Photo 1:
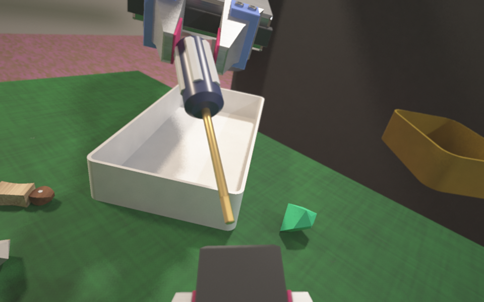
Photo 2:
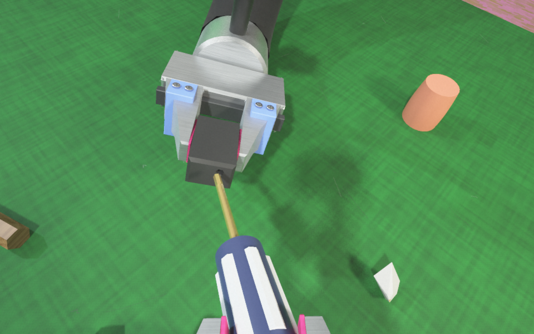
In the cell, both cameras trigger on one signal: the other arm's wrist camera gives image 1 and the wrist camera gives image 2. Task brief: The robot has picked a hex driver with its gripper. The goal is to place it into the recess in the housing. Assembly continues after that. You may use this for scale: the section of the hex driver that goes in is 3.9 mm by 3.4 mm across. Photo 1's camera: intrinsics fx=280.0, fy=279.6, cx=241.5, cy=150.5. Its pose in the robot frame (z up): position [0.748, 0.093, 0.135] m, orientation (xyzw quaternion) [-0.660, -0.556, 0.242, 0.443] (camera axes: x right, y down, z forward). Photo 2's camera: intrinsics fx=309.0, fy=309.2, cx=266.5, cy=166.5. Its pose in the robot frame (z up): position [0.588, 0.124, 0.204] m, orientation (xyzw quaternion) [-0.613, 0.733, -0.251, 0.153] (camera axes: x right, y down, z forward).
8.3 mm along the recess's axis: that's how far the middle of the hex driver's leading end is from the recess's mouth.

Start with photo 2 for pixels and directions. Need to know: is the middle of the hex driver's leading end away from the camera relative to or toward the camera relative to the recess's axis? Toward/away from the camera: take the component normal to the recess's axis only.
Toward
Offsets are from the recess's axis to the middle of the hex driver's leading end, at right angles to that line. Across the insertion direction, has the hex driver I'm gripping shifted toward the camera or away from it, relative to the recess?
It has shifted toward the camera.
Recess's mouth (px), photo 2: (219, 172)
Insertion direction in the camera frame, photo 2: [-0.01, -0.70, 0.72]
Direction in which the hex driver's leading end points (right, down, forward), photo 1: [0.23, 0.83, -0.51]
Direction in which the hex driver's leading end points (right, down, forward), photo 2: [-0.29, -0.50, 0.82]
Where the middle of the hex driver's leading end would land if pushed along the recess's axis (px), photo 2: (218, 165)
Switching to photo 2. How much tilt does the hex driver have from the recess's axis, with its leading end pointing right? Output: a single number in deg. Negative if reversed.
-13.0
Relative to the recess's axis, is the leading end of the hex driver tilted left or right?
Left
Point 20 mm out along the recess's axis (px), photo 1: (226, 205)
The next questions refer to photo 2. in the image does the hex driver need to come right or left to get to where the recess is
right
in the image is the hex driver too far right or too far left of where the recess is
too far left
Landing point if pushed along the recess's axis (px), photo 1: (230, 243)
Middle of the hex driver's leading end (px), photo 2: (216, 176)
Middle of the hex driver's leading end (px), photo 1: (230, 223)
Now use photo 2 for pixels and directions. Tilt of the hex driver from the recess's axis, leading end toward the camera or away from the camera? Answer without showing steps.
Away
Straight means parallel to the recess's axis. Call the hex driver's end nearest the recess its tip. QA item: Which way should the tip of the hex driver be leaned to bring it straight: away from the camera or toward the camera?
The tip should be leaned 15.6° toward the camera.
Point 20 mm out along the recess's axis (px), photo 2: (216, 199)
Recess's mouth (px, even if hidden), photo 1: (225, 252)
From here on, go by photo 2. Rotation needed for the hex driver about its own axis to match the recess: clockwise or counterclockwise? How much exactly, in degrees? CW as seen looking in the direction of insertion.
Unclear from this view: somewhere between 29.0° clockwise and 13.0° counterclockwise. A closer look or another angle would help.
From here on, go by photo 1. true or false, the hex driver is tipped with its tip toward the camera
false
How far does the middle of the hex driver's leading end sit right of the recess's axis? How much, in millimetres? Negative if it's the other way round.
+1.5
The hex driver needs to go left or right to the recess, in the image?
Left
